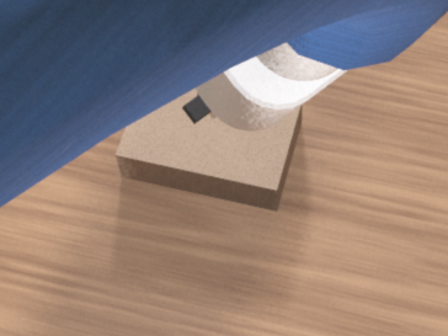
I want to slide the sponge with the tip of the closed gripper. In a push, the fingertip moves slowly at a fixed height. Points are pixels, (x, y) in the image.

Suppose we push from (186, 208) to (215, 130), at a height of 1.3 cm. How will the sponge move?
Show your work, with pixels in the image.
In the image, it goes mostly up.
The center of mass is at (211, 138).
The push's line passes through the center of mass.
Pushing up, through the center of mass, slides it with almost no turn.
Answer: It slides along with almost no turn.
